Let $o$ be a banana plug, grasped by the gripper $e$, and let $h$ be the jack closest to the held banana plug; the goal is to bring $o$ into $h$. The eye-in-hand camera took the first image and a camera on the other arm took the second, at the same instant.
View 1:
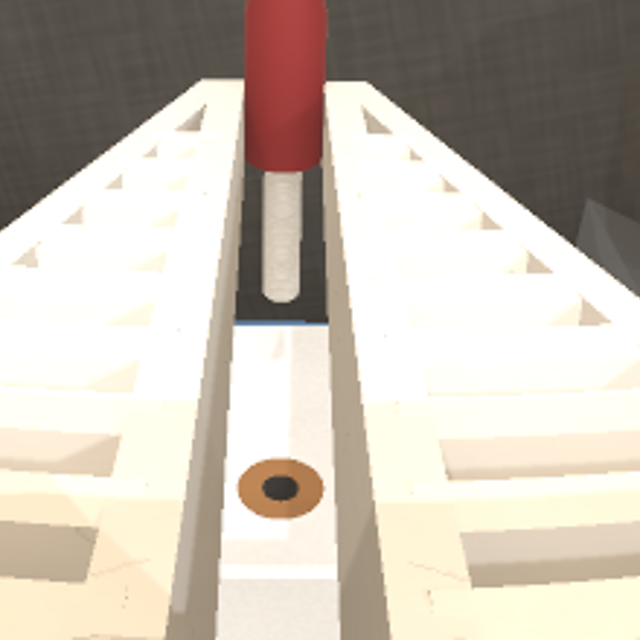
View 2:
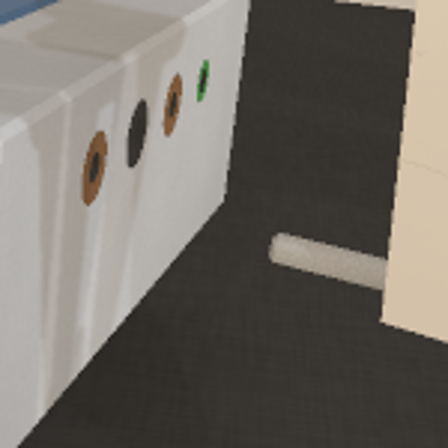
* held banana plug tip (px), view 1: (281, 295)
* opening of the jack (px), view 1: (280, 488)
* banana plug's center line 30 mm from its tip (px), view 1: (285, 49)
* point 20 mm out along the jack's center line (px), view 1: (282, 367)
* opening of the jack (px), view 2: (94, 168)
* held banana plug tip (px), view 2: (271, 246)
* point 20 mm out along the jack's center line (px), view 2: (238, 195)
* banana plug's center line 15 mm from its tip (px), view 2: (383, 274)
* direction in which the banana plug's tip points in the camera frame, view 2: [-0.95, -0.24, 0.22]
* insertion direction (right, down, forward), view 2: [-0.96, -0.18, 0.23]
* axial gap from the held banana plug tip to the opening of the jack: 25.4 mm
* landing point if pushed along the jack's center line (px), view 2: (90, 210)
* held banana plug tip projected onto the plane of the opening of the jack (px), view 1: (279, 452)
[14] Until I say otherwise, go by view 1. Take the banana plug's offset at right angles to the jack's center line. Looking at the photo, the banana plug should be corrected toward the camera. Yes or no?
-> Yes
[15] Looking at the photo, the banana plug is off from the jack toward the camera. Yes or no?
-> No
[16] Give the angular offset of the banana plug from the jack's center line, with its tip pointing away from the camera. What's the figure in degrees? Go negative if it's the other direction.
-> -3
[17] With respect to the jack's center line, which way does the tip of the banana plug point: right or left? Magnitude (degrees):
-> 0°
